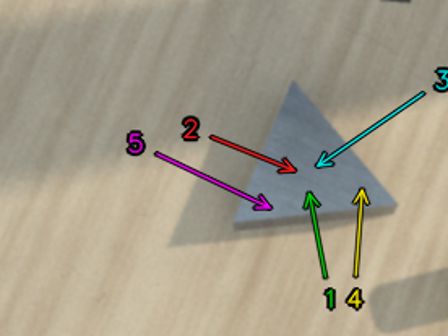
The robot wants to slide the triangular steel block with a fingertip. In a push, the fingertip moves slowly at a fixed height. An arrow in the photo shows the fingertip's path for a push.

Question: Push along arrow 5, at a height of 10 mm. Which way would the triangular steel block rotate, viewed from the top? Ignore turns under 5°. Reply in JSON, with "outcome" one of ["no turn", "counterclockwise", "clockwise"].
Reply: {"outcome": "counterclockwise"}

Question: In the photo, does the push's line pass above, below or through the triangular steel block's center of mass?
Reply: Below it

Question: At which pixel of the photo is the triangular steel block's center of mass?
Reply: [307, 173]

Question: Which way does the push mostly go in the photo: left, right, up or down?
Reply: right

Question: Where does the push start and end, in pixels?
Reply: From [156, 153] to [269, 207]
